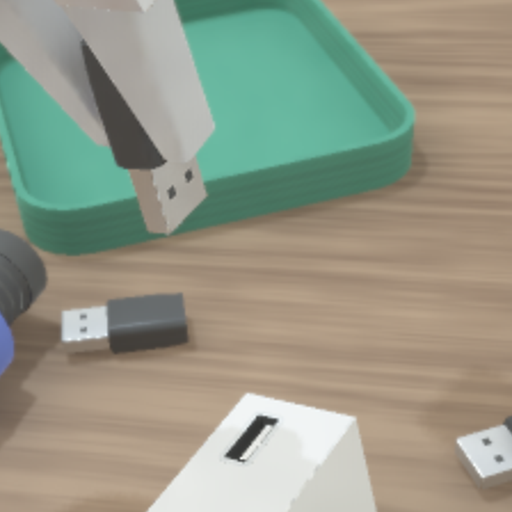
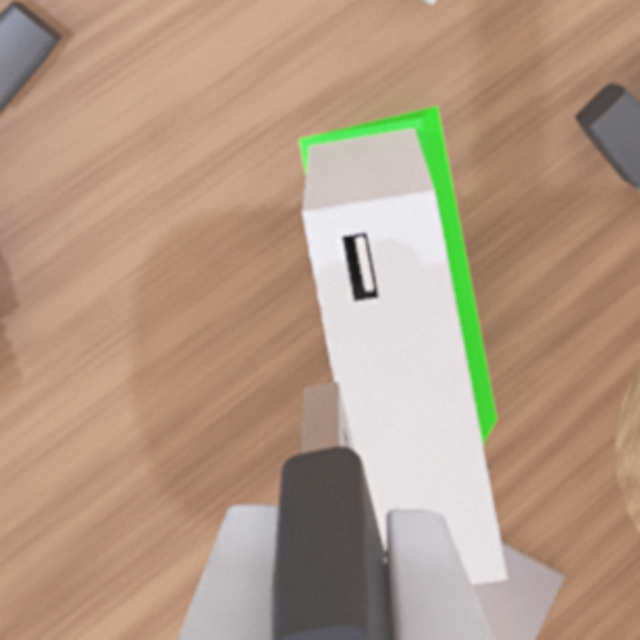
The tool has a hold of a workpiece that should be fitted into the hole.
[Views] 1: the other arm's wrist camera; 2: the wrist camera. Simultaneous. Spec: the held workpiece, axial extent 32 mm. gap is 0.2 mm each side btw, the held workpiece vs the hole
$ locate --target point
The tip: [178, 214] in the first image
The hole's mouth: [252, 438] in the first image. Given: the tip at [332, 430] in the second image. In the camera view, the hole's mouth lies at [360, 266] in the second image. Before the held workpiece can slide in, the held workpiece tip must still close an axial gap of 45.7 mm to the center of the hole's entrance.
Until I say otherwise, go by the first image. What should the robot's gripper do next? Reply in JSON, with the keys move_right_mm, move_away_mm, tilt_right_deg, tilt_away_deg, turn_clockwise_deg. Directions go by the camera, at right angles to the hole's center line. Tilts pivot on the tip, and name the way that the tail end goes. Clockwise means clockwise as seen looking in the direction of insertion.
{"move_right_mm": 1.0, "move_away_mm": -5.3, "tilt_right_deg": 0, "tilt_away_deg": 0, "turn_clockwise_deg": 3}
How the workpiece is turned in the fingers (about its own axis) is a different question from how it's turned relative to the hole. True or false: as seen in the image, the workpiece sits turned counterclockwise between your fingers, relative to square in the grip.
True
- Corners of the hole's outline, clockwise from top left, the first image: [258, 414], [280, 419], [245, 463], [223, 457]
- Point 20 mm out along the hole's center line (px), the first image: [226, 353]
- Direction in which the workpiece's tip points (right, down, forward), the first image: [0.25, 0.77, 0.58]
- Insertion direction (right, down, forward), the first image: [0.26, 0.78, 0.58]
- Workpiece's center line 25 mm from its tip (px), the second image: [333, 625]
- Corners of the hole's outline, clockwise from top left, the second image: [340, 235], [367, 231], [379, 298], [353, 302]
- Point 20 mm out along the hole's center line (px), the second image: [364, 330]
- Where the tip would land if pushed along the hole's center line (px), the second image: [333, 253]
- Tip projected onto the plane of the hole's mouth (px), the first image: [241, 422]
